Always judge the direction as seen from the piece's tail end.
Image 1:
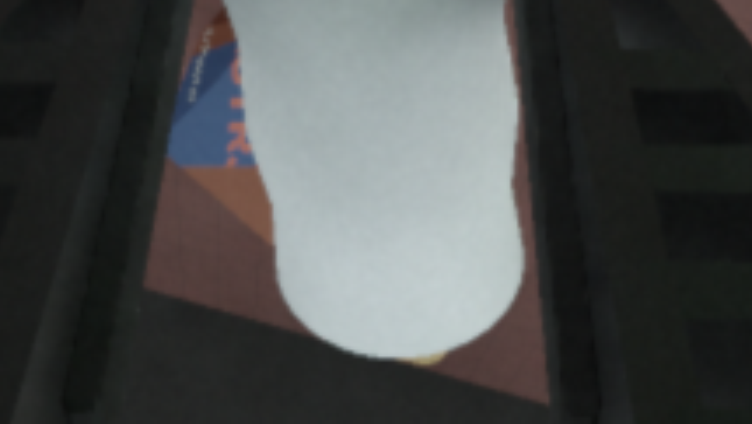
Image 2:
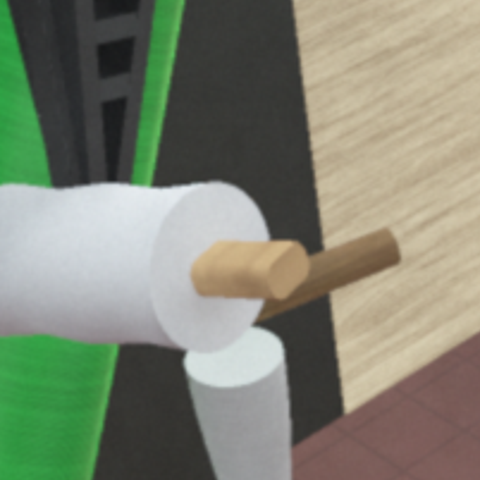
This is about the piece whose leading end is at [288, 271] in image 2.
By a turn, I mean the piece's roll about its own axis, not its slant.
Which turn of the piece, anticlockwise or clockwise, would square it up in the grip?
Anticlockwise
